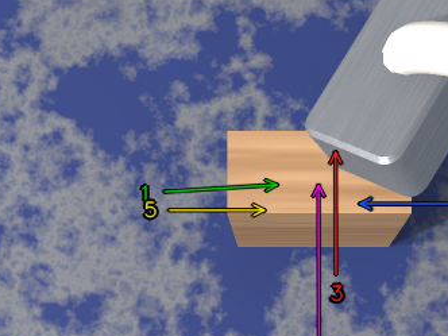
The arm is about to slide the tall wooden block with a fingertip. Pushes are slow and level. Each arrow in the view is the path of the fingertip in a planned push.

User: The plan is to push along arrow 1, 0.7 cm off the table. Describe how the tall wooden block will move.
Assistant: It slides, and turns clockwise by about 35° (seen from above).
